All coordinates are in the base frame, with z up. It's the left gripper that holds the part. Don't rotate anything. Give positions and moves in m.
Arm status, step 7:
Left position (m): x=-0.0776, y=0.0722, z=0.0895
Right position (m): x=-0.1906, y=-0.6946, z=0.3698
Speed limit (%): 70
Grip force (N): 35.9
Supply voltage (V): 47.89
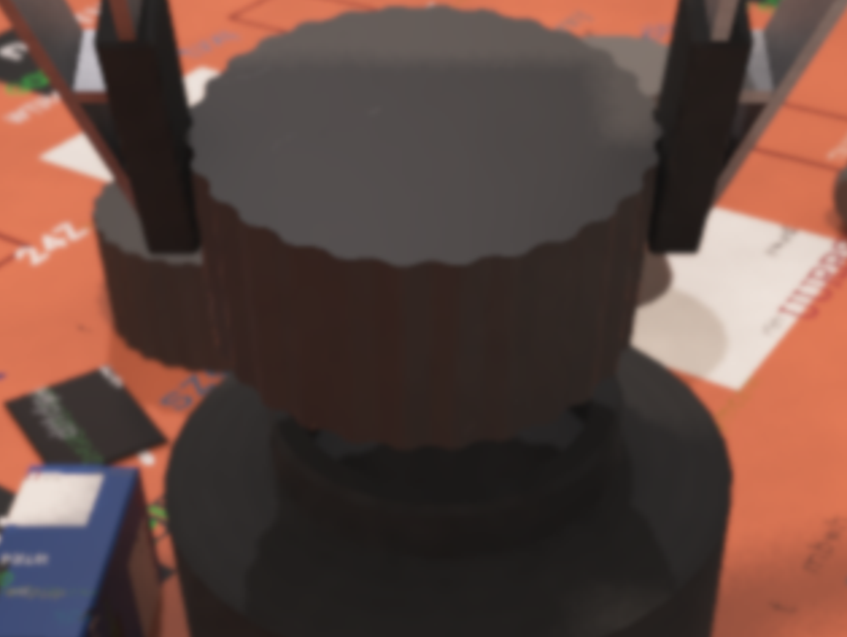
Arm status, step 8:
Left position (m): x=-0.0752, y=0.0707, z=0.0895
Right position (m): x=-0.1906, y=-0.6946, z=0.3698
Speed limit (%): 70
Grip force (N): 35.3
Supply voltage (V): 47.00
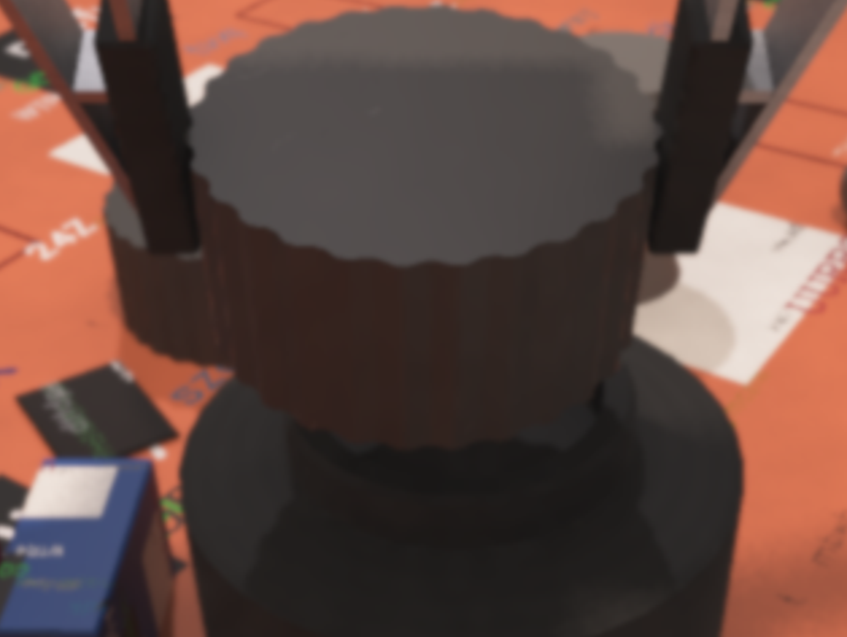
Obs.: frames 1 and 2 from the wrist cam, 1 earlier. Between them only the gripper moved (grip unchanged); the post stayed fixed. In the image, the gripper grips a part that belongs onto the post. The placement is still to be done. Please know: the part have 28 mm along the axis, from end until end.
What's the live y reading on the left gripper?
0.0707

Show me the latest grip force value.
35.3 N

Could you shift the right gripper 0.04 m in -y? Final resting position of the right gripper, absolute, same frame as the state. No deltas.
x=-0.1906, y=-0.7346, z=0.3698
